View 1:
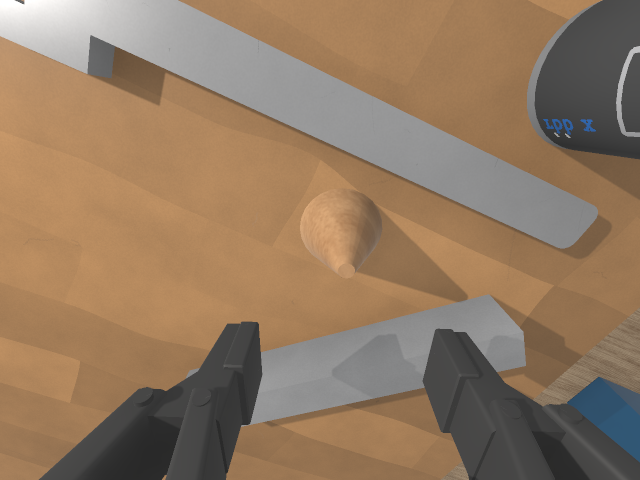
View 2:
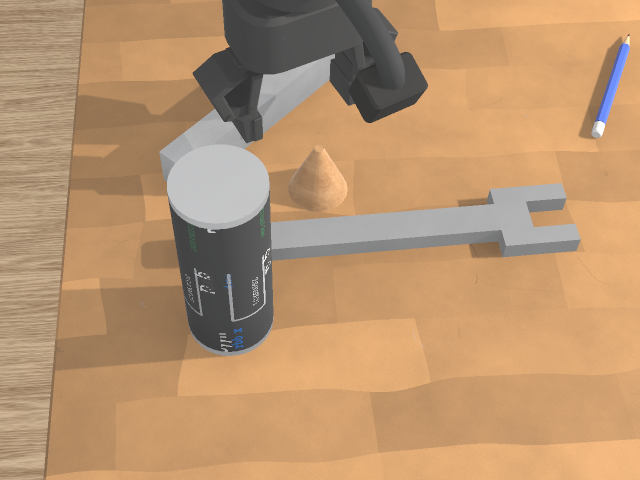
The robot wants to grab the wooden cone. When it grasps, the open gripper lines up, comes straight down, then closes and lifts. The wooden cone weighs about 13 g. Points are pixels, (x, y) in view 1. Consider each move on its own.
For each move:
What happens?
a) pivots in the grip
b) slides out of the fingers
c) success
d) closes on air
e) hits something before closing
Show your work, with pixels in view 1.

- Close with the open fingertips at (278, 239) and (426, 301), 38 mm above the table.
Way in: clear.
The fingers overlap it by 3 mm from their tips.
Width at the pads: 7 mm
Once gripped, the pads press on it about 25° from head-on.
Weight: about 13 g
Center of mass: (342, 238), 0 mm horizontally from the middle of where it's gripped
The pads can hold that.
Answer: c

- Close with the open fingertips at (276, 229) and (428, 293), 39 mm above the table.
Way in: clear.
The fingers overlap it by 3 mm from their tips.
Width at the pads: 7 mm
Once gripped, the pads press on it about 25° from head-on.
Weight: about 13 g
Center of mass: (342, 238), 0 mm horizontally from the middle of where it's gripped
The pads can hold that.
Answer: c
